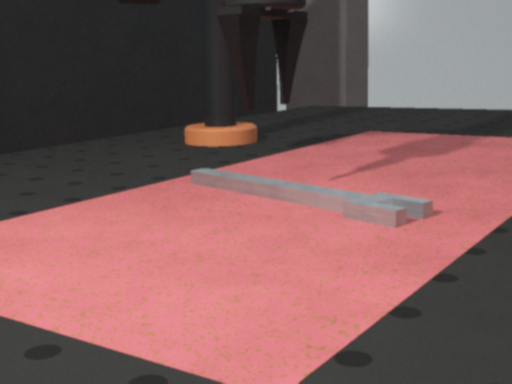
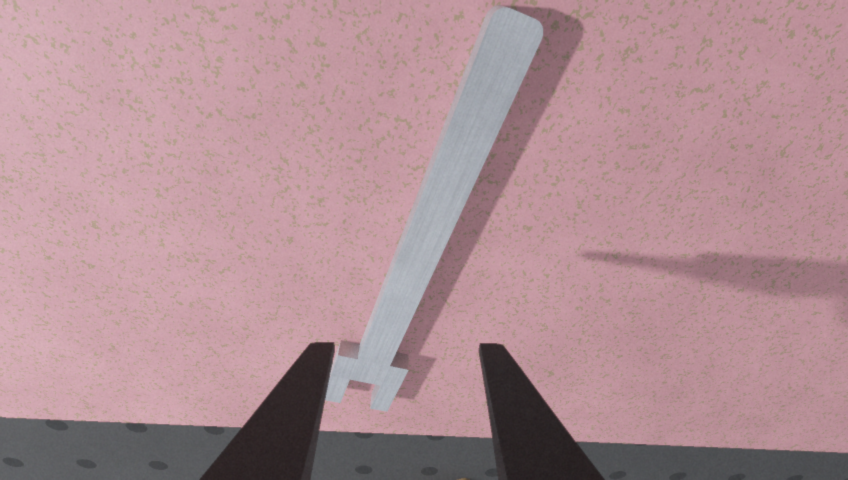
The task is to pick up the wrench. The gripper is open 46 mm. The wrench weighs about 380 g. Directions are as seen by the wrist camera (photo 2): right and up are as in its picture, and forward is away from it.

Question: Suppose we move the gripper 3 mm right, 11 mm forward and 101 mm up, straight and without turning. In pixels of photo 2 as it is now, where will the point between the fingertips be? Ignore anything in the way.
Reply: (418, 45)

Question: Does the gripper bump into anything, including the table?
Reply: Yes.
